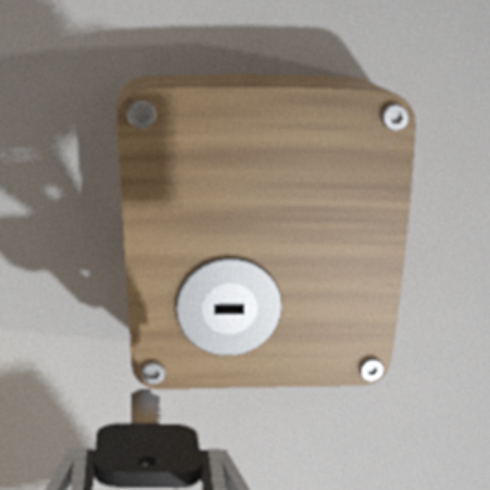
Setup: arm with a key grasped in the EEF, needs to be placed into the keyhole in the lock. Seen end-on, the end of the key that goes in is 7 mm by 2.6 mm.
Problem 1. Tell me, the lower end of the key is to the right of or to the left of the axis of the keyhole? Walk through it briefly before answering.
Leading end at x=145, y=393, keyhole at x=229, y=309
Gap along the axis ≈ 1.9 mm
Pushed straight in, it lands at x=145, y=389
Its miss has a component of 94.9 px to the left
Scale that way ≈ 4.13 px/mm
Offset = 94.9 / 4.13 = 23.0 mm
Answer: left
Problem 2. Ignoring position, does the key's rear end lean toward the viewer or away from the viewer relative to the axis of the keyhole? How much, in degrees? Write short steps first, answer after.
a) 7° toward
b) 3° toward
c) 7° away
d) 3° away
Leading end at x=145, y=393
30 mm back along its center line: x=147, y=450
If it were straight, that would be at x=147, y=465
The difference has a component of 14.5 px toward the viewer
At about 3.84 px/mm, that's 14.5 / 3.84 = 3.8 mm
Its rear end leans asin(3.8 / 30) = 7° that way, so its leading end points away from the viewer
Answer: a
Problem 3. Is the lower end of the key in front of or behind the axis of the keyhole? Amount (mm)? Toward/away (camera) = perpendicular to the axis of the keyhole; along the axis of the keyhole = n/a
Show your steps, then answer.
Leading end at x=145, y=393, keyhole at x=229, y=309
Gap along the axis ≈ 1.9 mm
Pushed straight in, it lands at x=145, y=389
Its miss has a component of 68.6 px away from the viewer
Scale that way ≈ 3.67 px/mm
Offset = 68.6 / 3.67 = 18.7 mm
Answer: 18.7 mm behind
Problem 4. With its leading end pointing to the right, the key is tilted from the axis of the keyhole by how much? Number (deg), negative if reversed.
-1
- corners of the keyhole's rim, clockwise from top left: x=214, y=303, x=245, y=302, x=245, y=314, x=214, y=315
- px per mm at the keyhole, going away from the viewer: 3.9
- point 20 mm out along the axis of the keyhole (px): x=240, y=348
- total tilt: 7°
